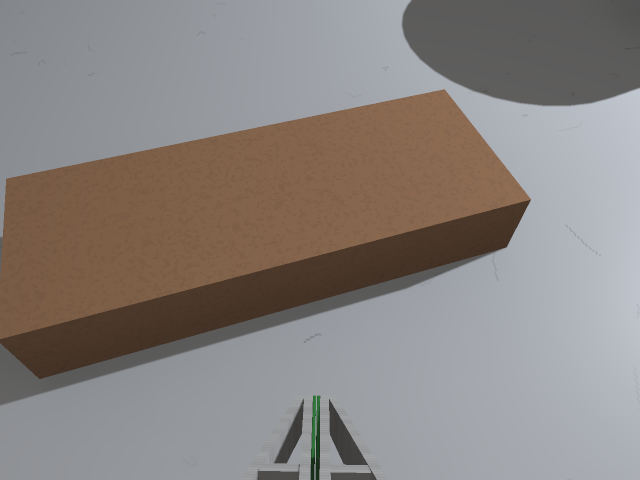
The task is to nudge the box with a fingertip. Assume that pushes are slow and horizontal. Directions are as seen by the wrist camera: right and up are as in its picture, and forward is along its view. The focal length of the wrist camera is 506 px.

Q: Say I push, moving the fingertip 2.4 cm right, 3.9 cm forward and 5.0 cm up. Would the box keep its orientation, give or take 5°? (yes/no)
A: no
